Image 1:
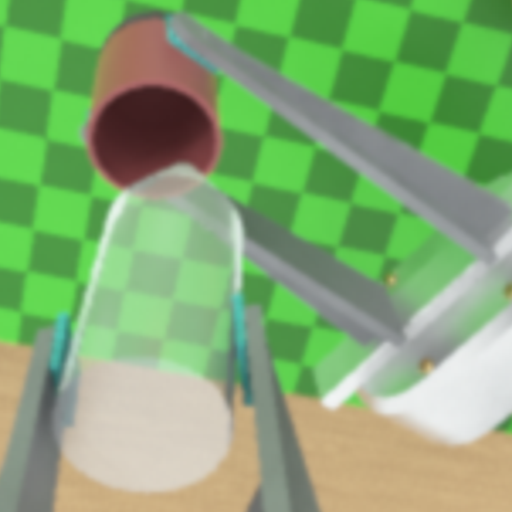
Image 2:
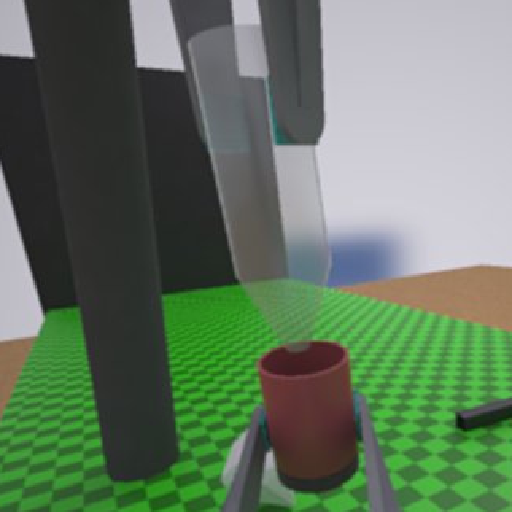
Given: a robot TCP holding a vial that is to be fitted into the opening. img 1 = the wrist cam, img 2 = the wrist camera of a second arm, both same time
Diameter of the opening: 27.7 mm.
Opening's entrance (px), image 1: (154, 141)
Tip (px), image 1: (184, 177)
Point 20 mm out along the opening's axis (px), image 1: (152, 185)
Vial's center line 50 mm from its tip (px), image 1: (162, 310)
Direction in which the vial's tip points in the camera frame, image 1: [-0.02, -0.50, 0.87]
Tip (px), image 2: (298, 348)
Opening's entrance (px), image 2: (303, 357)
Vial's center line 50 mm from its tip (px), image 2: (267, 173)
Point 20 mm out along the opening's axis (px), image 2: (295, 298)
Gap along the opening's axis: 6.8 mm
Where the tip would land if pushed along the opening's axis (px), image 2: (301, 368)
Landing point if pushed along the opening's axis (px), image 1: (183, 162)
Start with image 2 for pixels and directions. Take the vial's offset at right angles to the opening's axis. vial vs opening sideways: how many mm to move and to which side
1.2 mm, right
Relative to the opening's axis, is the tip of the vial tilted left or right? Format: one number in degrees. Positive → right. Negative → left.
2
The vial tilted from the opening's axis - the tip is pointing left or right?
Right
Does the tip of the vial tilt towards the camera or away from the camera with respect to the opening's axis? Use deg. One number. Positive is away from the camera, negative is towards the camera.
-5
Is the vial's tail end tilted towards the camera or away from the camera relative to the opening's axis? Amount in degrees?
Away, 5°
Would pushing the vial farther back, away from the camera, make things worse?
No
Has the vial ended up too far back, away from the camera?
No
